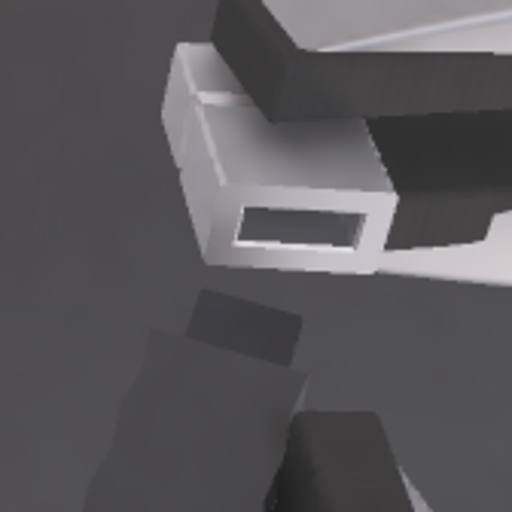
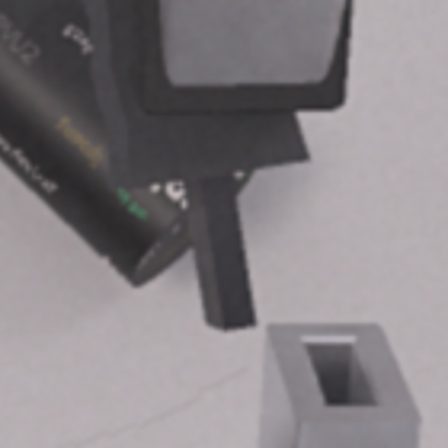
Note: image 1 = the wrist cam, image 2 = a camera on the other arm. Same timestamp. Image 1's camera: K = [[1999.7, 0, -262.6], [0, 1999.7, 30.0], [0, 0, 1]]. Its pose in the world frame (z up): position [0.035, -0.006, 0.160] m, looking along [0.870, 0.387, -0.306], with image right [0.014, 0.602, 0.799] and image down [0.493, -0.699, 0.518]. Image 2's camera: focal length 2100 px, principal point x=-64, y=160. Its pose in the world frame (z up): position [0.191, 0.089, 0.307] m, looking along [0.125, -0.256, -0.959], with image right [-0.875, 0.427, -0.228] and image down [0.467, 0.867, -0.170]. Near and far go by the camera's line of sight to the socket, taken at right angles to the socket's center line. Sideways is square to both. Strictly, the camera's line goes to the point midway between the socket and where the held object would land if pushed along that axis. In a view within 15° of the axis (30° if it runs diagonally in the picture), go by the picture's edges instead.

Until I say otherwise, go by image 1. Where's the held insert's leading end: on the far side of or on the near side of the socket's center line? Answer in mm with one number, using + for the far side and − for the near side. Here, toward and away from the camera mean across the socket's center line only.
+5.4

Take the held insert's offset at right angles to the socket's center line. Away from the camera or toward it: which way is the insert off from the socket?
away

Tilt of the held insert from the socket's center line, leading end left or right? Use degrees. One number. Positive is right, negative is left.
+25

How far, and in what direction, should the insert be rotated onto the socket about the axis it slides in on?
4 degrees clockwise

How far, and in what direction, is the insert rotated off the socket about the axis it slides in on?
4 degrees counterclockwise

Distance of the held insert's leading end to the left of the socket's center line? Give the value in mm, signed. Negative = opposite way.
+6.1
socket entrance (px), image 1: x=299, y=229
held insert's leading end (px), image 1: x=250, y=310
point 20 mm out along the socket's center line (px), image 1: x=358, y=389
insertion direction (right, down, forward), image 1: [0.01, -0.53, 0.85]
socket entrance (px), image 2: x=340, y=370
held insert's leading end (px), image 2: x=230, y=326
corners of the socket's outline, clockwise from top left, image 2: x=303, y=338, x=352, y=338, x=379, y=404, x=327, y=404
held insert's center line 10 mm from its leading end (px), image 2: x=208, y=190
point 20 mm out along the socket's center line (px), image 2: x=362, y=109
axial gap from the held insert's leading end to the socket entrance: 2.0 mm
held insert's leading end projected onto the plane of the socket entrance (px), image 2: x=229, y=350
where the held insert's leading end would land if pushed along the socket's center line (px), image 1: x=246, y=296

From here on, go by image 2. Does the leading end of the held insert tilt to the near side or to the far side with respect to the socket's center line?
near side

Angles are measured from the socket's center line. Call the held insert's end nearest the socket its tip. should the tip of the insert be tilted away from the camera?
yes
